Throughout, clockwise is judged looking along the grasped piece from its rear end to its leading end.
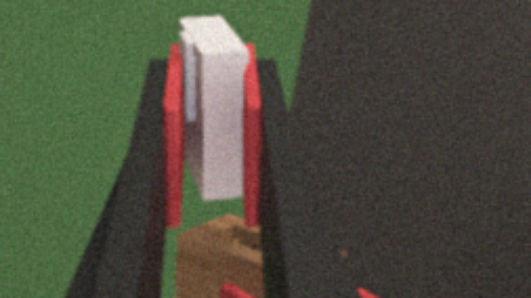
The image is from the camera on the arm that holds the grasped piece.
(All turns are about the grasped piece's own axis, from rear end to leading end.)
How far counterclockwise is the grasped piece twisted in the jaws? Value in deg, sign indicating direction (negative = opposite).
12
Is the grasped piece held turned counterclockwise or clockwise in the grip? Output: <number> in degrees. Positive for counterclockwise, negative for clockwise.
12
